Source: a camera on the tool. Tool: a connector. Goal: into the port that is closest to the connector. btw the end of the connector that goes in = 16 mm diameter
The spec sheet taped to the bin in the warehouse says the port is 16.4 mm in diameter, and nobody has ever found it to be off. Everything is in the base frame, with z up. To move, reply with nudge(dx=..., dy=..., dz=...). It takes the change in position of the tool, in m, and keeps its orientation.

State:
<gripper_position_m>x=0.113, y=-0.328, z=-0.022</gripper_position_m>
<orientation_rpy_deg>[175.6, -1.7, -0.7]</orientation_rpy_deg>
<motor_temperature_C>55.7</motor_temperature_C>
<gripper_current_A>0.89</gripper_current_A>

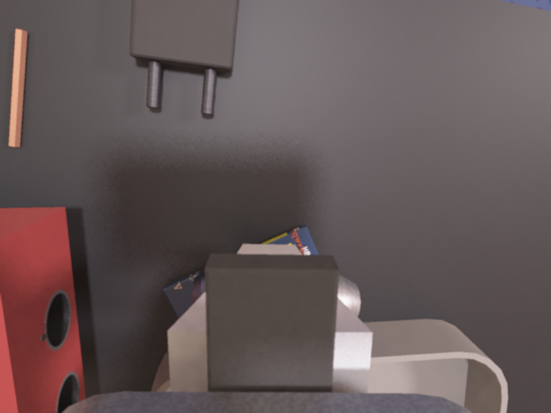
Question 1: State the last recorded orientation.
[175.6, -1.7, -0.7]
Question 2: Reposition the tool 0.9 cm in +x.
nudge(dx=0.009, dy=0.000, dz=0.000)
